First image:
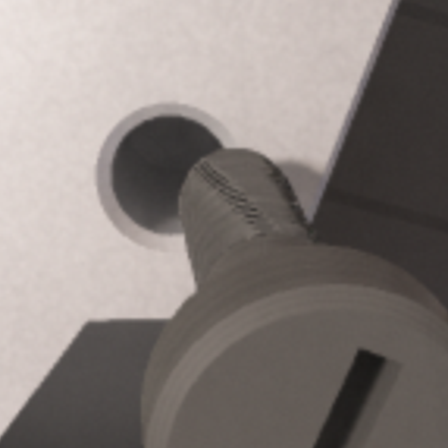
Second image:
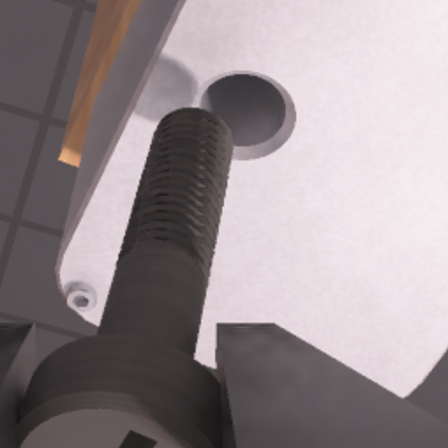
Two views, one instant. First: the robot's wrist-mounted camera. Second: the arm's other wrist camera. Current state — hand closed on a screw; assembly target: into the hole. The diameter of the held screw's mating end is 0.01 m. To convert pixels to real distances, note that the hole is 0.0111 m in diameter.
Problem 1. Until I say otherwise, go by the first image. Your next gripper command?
Swing the screw's back end 4° to the left and 2° toward the top of the picture, pivoting on its tip. Shift the screw 6 mm to the left and 1 mm toward the top of the picture. Then guide it straight in.
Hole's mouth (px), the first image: (171, 178)
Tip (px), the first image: (235, 202)
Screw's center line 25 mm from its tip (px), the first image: (266, 290)
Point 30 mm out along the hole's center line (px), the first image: (163, 260)
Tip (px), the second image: (193, 140)
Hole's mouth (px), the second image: (242, 116)
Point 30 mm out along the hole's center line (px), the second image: (233, 272)
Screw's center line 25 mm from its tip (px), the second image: (164, 266)
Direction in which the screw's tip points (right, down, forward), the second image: [0.14, -0.53, 0.84]
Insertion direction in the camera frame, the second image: [0.07, -0.57, 0.82]
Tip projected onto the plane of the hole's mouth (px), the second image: (197, 108)
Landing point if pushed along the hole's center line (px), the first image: (233, 186)
